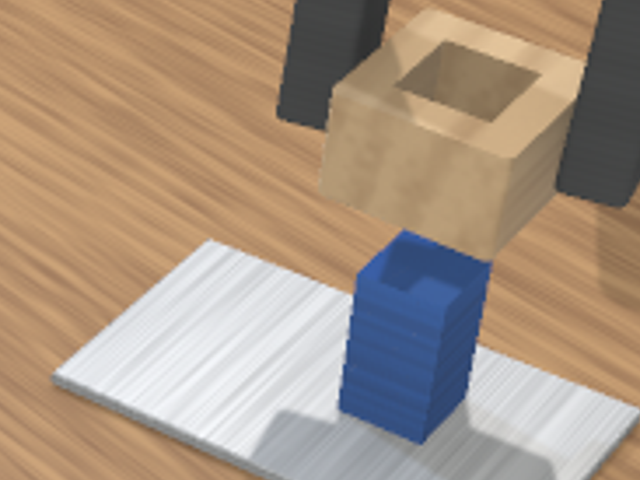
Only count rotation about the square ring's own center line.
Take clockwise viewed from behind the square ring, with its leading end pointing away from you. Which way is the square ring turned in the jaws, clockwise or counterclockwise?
clockwise

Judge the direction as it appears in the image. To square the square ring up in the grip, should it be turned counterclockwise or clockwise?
counterclockwise

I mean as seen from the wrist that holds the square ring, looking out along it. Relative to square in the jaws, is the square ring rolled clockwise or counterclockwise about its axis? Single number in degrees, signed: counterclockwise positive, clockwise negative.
-10

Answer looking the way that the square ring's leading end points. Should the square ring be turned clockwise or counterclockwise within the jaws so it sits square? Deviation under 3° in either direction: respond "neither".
counterclockwise
